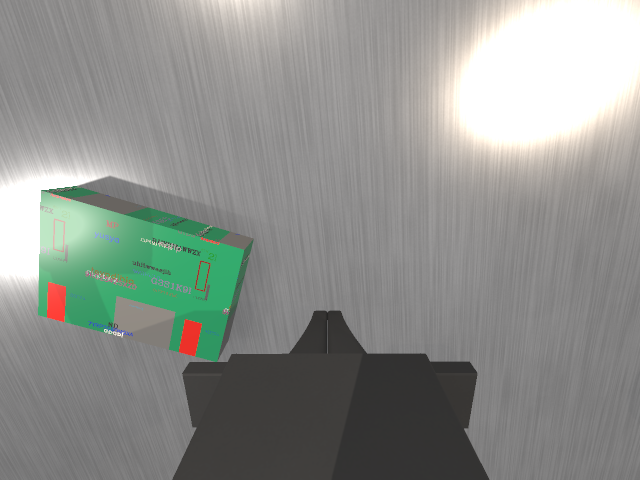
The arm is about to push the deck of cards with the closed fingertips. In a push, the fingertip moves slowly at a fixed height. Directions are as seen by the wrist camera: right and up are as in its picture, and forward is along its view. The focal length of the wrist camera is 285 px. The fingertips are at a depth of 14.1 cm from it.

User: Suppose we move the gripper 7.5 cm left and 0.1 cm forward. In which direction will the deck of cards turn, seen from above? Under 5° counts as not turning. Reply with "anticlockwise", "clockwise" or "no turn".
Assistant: clockwise
